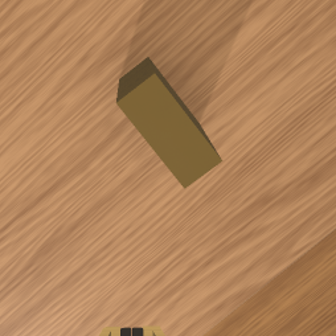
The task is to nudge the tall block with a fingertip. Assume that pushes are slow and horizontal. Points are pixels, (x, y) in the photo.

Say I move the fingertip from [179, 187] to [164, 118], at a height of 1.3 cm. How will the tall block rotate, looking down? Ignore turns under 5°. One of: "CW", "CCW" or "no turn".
no turn
